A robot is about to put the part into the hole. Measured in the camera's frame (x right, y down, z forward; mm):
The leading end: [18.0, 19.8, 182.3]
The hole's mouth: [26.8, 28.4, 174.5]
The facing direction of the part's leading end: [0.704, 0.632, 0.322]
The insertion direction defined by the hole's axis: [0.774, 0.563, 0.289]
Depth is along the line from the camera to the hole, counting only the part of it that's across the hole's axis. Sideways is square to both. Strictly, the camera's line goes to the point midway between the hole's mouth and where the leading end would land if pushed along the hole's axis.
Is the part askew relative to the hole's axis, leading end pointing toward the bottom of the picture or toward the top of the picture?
Down
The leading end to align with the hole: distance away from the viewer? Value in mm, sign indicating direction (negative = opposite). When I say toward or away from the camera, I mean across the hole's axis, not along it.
-11
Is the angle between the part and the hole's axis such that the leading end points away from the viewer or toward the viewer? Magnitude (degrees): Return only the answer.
2° away
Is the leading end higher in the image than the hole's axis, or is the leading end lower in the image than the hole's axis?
Higher
